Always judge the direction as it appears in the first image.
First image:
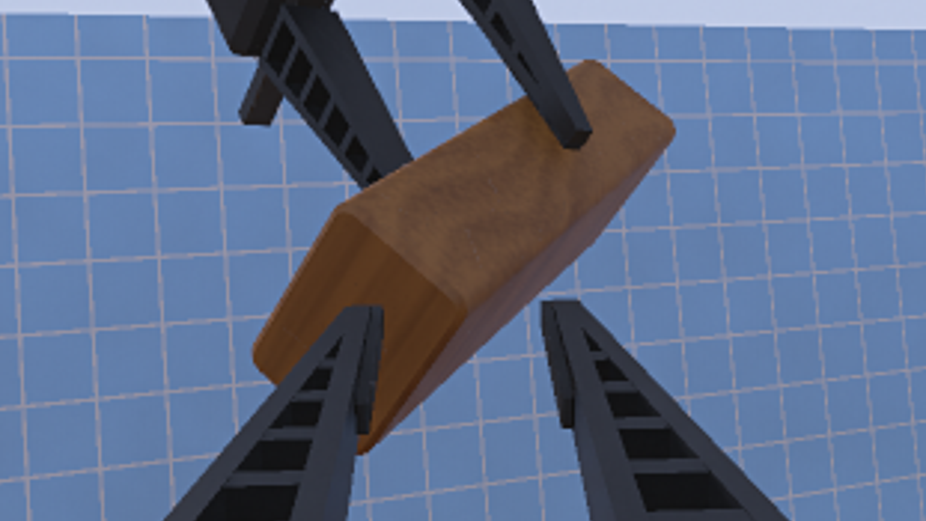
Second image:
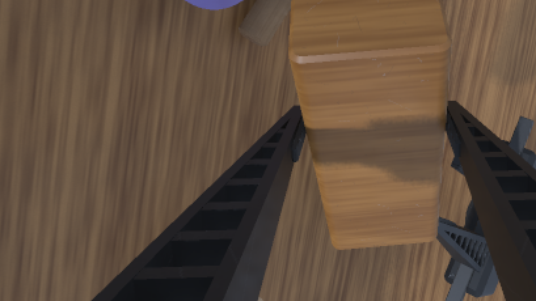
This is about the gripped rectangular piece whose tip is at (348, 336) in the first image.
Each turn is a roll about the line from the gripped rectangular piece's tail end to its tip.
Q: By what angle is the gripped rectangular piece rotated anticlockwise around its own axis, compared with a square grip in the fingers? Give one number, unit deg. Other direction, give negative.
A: -3
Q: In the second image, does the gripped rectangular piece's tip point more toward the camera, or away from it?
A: away
